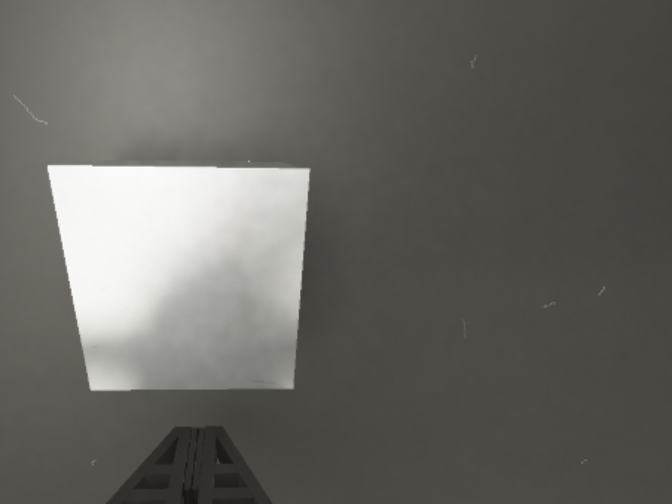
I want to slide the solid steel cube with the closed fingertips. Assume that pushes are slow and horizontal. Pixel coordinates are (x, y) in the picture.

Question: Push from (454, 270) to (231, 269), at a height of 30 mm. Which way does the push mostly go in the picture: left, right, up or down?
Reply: left

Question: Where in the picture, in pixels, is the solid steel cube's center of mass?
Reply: (196, 263)

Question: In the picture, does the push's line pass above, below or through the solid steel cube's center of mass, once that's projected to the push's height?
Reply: Through it

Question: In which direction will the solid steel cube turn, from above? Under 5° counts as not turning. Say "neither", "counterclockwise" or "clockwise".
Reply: neither
